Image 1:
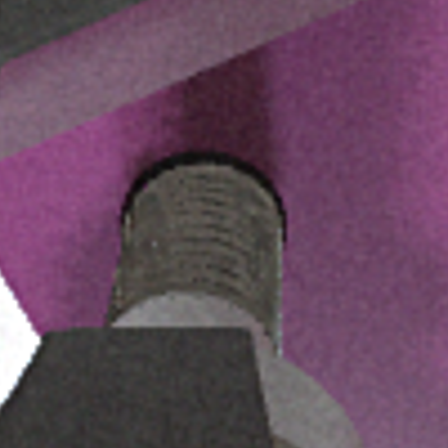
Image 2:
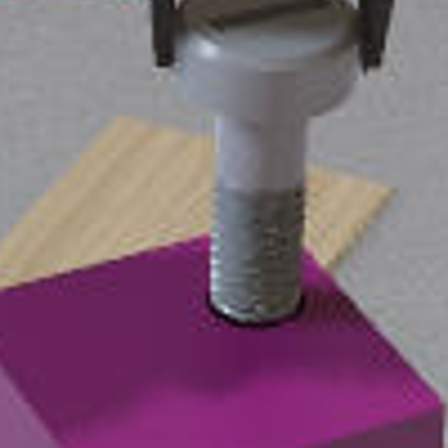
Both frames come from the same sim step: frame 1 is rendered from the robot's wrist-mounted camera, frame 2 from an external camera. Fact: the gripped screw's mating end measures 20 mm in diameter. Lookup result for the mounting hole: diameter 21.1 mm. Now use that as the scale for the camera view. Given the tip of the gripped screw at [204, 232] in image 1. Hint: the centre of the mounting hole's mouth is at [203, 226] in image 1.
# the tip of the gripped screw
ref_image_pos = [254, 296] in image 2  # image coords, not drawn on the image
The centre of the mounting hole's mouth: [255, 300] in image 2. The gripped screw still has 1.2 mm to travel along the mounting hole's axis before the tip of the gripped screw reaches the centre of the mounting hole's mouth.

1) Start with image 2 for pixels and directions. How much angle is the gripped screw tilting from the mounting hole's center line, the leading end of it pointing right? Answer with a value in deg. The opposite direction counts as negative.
0
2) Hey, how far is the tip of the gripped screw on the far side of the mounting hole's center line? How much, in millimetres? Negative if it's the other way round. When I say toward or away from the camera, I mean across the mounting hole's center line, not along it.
-0.2
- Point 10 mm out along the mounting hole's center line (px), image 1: [199, 264]
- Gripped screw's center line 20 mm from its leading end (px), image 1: [195, 312]
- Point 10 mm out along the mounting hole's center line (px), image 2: [257, 262]
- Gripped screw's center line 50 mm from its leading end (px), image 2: [264, 99]
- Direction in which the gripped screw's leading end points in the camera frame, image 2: [-0.10, 0.82, 0.56]
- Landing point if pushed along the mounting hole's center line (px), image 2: [254, 300]
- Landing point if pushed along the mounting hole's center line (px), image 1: [205, 228]
